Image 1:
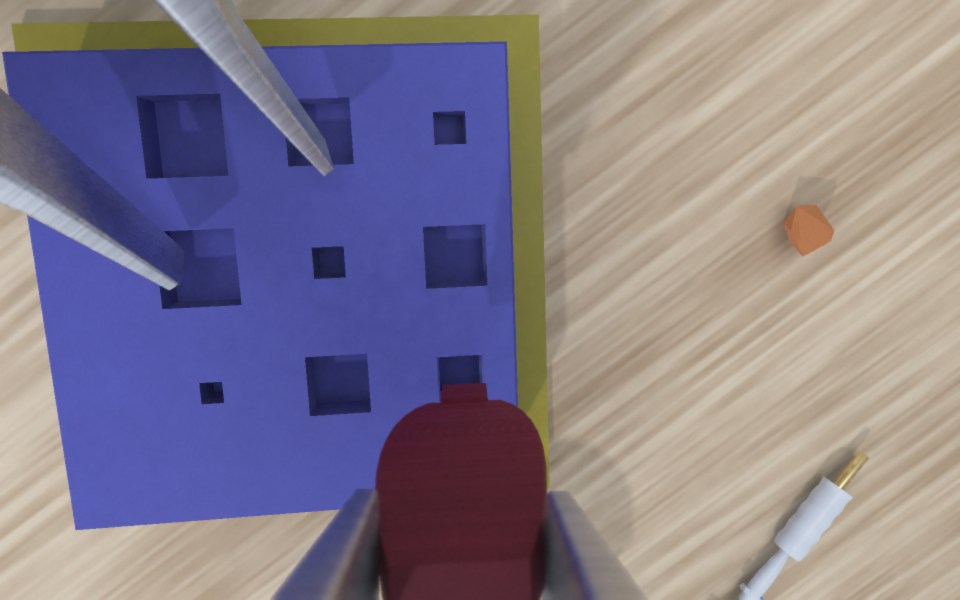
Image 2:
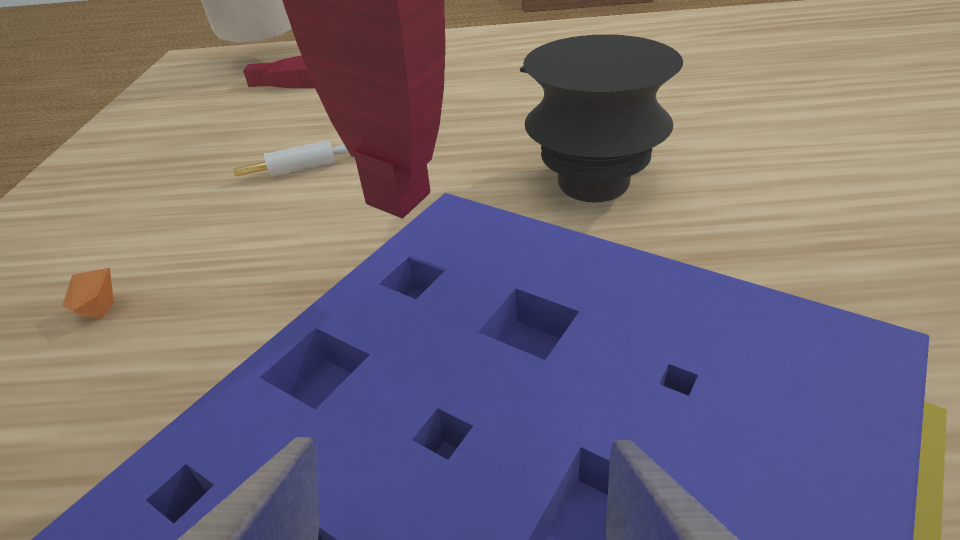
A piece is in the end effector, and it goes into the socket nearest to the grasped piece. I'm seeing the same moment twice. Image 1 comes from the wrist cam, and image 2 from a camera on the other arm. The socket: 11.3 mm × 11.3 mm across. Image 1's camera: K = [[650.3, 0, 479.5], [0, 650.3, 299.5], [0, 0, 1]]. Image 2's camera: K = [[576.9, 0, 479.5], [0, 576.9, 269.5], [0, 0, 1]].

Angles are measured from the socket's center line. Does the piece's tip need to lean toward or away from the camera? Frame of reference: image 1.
It needs to lean toward the camera.
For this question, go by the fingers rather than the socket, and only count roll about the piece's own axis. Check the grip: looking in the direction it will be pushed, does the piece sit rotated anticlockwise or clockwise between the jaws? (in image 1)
It sits rotated anticlockwise between the jaws.
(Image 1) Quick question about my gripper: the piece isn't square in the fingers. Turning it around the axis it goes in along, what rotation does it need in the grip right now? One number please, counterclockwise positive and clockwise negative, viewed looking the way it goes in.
-3.5°
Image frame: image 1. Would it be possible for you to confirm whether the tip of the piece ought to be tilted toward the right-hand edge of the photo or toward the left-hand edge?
It ought to be tilted toward the left-hand edge.
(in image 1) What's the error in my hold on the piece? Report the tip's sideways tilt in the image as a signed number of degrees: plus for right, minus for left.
3.4°
